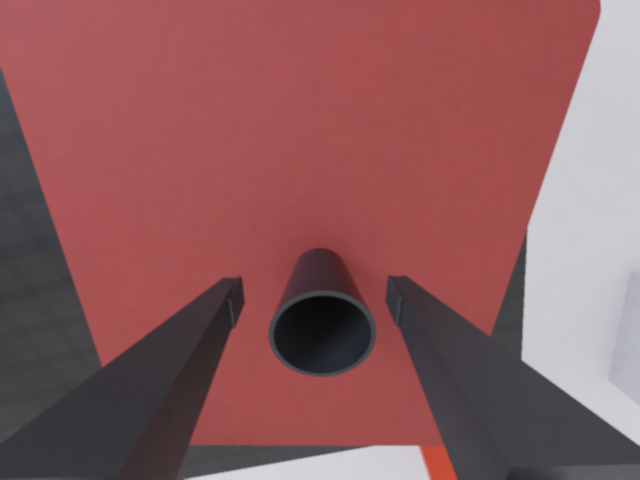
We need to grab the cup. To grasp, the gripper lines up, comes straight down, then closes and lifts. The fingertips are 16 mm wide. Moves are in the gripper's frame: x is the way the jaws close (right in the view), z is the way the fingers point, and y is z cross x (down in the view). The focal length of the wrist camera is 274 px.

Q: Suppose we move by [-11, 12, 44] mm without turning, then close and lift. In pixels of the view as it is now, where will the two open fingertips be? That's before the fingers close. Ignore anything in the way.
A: [245, 269] and [353, 268]

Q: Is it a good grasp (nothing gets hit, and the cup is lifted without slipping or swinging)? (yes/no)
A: no

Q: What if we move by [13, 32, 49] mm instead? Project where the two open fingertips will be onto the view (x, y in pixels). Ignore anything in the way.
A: [281, 290] and [383, 289]

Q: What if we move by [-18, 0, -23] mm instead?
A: [190, 317] and [358, 315]

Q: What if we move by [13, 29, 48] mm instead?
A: [282, 287] and [384, 286]

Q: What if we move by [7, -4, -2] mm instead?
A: [256, 285] and [402, 283]
